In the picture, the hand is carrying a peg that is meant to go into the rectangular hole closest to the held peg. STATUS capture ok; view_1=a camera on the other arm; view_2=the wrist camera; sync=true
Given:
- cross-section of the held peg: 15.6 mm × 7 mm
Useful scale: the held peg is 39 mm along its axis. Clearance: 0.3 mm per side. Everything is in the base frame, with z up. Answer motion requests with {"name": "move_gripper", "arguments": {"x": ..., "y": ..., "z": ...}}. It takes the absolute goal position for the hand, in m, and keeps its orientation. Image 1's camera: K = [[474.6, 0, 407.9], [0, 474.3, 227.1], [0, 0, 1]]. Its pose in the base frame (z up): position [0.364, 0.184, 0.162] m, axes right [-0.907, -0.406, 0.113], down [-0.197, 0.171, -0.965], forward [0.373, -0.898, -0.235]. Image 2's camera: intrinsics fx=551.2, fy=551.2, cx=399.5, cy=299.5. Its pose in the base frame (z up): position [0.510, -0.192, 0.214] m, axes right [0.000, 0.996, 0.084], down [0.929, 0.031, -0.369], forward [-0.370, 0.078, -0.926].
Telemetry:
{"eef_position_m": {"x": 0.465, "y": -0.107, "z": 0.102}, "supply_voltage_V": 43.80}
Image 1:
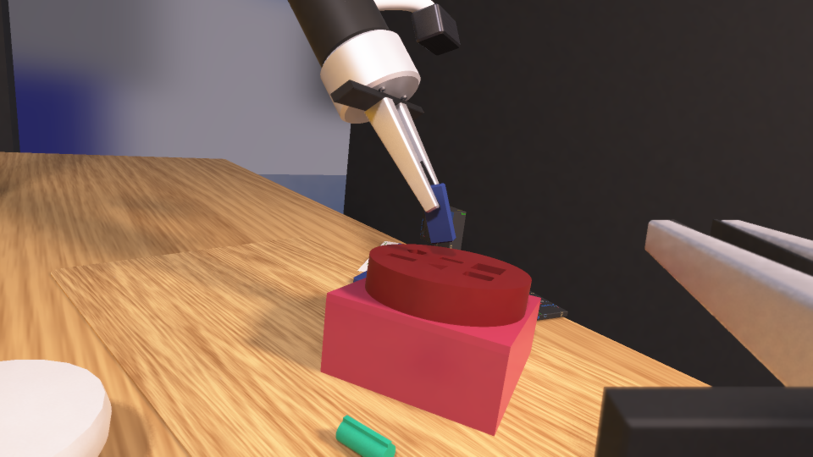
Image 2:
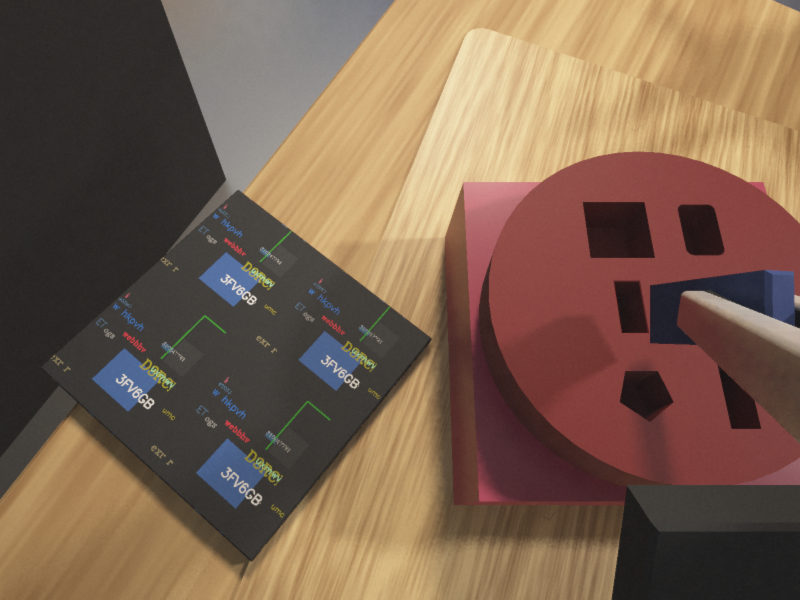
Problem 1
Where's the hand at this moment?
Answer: {"x": 0.465, "y": -0.107, "z": 0.102}
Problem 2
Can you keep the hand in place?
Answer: {"name": "move_gripper", "arguments": {"x": 0.465, "y": -0.107, "z": 0.102}}
